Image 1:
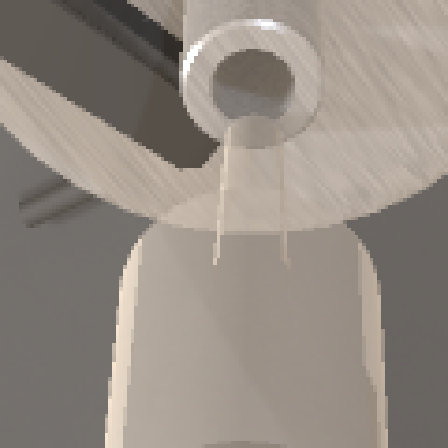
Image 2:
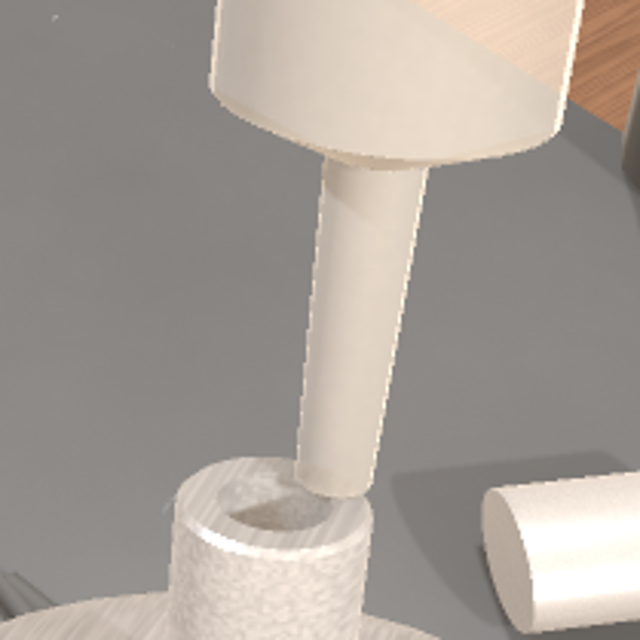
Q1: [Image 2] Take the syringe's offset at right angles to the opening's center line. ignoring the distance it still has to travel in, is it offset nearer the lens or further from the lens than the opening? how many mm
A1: further from the lens, 3 mm

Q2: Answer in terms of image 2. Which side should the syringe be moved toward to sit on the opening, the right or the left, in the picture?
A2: left

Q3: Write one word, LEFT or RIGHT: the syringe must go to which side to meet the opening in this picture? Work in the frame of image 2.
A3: LEFT
